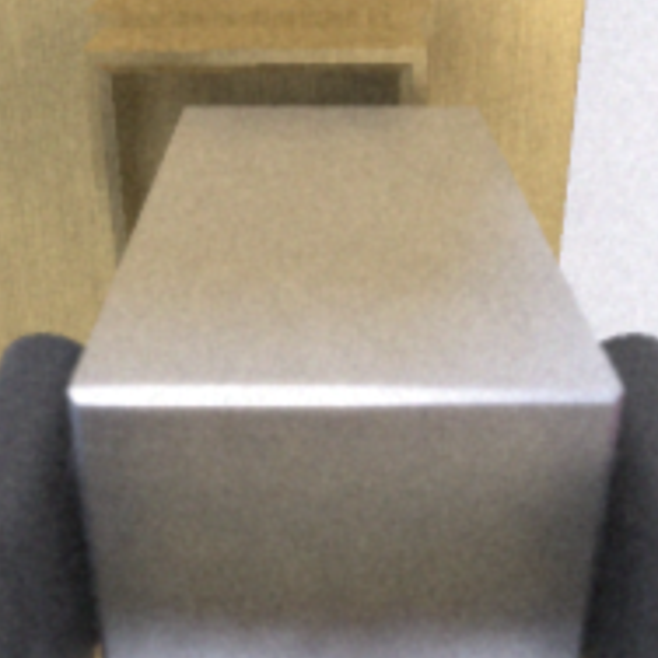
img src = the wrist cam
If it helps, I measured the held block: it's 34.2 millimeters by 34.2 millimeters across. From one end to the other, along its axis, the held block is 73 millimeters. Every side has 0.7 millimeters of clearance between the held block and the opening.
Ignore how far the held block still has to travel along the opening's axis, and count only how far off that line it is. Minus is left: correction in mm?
-9 mm
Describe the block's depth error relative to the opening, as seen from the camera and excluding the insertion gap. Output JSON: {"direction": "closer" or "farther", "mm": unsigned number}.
{"direction": "farther", "mm": 1}
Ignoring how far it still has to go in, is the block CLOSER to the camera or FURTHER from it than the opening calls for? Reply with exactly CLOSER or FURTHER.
FURTHER
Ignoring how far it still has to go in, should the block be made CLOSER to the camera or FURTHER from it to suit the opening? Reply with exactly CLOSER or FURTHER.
CLOSER
